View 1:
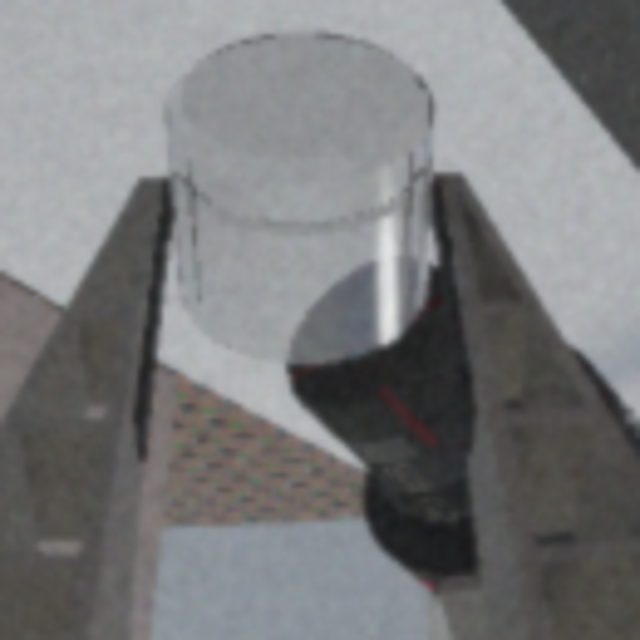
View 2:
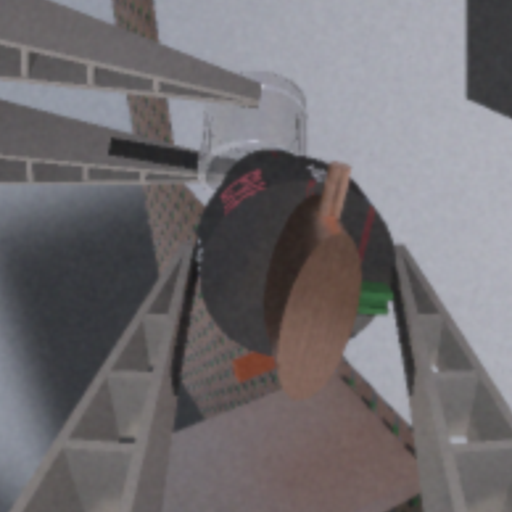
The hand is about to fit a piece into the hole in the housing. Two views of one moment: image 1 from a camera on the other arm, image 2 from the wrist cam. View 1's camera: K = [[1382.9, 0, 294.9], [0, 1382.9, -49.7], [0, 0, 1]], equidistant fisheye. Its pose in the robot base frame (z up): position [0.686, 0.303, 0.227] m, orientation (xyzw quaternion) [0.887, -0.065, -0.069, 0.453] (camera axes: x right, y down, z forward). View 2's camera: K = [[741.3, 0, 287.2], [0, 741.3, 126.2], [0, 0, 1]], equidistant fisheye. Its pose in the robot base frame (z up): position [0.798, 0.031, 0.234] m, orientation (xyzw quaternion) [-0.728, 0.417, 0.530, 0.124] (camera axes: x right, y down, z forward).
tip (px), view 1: [362, 329]
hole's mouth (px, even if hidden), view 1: [302, 281]
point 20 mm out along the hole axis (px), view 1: [304, 399]
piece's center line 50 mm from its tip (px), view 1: [549, 518]
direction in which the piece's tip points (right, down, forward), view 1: [-0.58, -0.71, -0.40]
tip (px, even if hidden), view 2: [268, 194]
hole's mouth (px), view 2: [252, 177]
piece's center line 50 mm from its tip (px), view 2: [304, 285]
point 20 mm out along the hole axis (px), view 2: [250, 240]
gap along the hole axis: 10.5 mm
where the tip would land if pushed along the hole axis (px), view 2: [269, 161]
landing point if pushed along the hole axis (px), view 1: [363, 265]
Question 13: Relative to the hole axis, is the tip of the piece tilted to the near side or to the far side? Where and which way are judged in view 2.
far side
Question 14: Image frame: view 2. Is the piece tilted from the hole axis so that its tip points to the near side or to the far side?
far side
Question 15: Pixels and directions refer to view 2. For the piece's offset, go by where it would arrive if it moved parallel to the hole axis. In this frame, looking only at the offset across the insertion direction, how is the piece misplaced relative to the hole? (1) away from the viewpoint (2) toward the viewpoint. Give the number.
2
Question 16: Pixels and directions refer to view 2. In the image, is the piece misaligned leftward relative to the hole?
No
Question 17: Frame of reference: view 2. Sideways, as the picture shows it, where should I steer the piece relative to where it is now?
Further left
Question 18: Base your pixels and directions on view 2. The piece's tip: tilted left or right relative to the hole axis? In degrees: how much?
left, 8 deg
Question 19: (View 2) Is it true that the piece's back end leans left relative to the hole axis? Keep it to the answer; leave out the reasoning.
no
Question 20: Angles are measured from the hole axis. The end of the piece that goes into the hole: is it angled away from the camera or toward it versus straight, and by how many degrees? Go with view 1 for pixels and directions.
Toward the camera, 3°
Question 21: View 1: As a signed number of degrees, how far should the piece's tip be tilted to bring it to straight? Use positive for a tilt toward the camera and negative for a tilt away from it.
-3°
